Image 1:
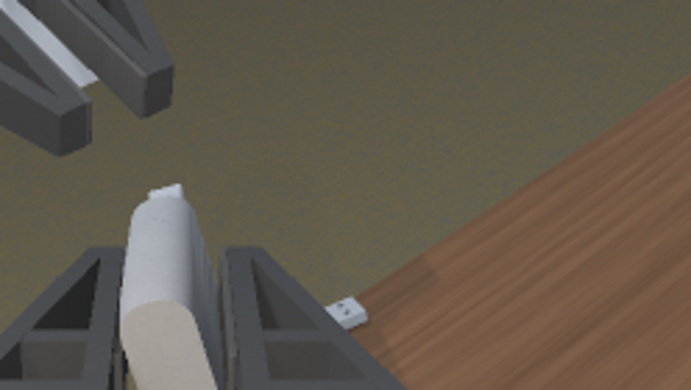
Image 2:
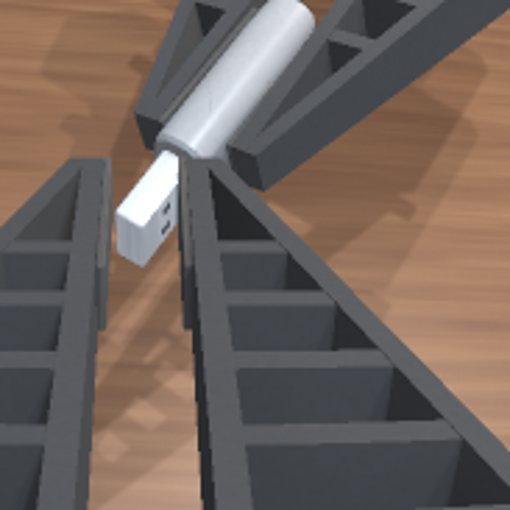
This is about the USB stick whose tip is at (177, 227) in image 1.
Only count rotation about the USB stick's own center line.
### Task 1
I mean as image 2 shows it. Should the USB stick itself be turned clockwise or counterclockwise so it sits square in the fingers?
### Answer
counterclockwise
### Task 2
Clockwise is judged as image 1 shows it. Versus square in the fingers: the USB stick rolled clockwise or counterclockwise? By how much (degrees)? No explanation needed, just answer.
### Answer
counterclockwise, 16.6 deg
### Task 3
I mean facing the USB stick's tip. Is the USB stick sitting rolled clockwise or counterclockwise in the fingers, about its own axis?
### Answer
clockwise
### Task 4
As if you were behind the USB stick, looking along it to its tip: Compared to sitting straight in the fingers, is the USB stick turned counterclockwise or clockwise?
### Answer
counterclockwise
